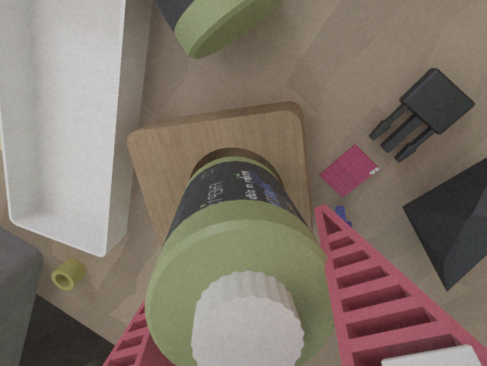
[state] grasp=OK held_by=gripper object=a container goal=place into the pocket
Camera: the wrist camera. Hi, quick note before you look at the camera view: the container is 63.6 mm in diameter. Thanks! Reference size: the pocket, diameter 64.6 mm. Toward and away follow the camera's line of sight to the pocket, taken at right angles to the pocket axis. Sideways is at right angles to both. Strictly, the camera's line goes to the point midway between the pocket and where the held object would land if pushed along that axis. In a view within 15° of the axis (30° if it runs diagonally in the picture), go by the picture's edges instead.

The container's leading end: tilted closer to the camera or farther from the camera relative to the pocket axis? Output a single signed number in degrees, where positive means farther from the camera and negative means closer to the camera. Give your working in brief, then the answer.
Leading end at [234, 205]
50 mm back along its center line: [238, 245]
If it were straight, that would be at [209, 255]
The difference has a component of 19.3 px closer to the camera
At about 1.69 px/mm, that's 19.3 / 1.69 = 11.4 mm
Its back end leans asin(11.4 / 50) = 13° that way, so its leading end points farther from the camera
Answer: 13
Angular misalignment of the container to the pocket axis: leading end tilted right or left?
left
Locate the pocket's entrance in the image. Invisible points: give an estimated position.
[235, 195]
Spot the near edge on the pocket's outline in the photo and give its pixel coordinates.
[256, 153]
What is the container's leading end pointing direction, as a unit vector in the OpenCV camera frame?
[-0.07, -0.29, 0.96]
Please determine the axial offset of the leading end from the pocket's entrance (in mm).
10.2 mm
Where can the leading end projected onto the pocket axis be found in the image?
[231, 202]
